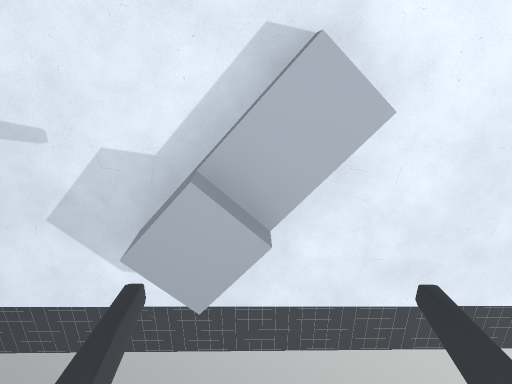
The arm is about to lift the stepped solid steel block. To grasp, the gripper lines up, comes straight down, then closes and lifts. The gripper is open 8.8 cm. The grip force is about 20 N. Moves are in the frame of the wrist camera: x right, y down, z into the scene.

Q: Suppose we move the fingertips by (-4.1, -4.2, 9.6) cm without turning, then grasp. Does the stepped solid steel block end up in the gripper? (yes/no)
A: no

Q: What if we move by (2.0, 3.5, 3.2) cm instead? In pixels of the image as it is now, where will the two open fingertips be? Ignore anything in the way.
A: (219, 349) and (425, 349)

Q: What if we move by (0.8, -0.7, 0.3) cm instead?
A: (172, 266) and (436, 267)
